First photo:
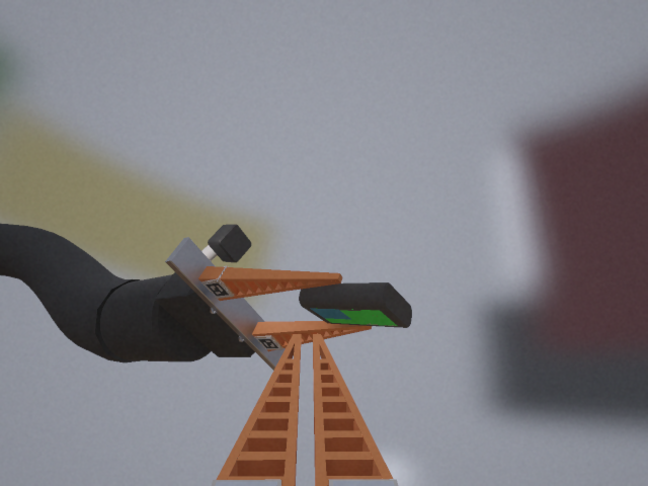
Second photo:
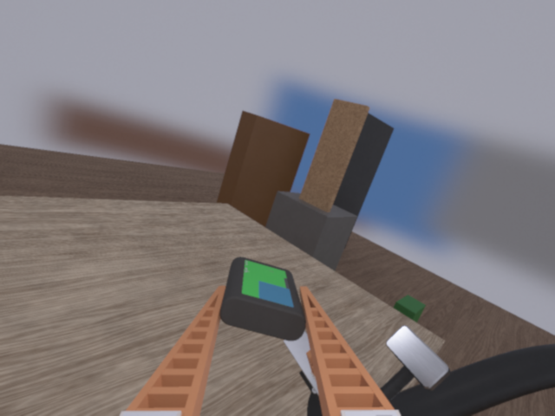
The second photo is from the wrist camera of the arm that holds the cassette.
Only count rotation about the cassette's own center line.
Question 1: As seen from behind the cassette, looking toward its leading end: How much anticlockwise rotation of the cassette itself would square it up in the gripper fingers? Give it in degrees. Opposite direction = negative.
17

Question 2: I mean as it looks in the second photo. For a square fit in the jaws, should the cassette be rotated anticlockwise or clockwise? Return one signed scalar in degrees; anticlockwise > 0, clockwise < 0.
17

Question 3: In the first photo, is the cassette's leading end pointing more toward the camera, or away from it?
toward

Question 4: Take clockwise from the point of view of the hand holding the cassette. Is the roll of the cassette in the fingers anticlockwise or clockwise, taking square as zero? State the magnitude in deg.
clockwise, 17°
